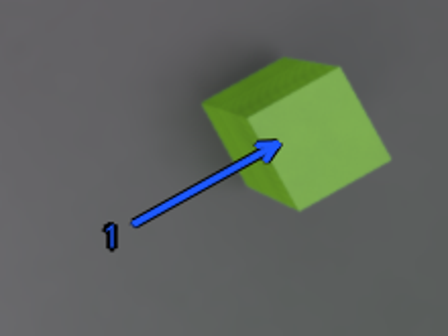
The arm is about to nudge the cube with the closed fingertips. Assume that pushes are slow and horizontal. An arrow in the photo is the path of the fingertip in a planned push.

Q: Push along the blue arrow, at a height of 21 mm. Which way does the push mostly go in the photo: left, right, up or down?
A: right

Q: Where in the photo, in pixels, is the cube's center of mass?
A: [291, 129]

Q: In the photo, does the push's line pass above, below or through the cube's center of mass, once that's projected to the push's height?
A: Through it

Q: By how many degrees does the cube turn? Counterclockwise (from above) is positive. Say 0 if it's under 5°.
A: 0
